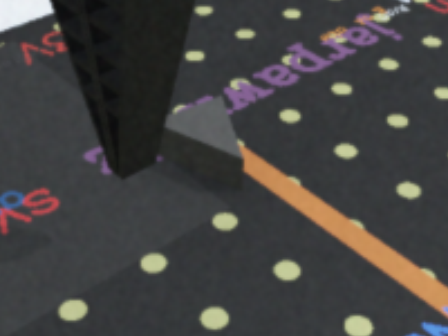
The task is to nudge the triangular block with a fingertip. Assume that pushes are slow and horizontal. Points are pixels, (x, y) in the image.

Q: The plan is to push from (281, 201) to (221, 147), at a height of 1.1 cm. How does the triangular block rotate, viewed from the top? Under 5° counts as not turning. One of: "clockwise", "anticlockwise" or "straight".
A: straight
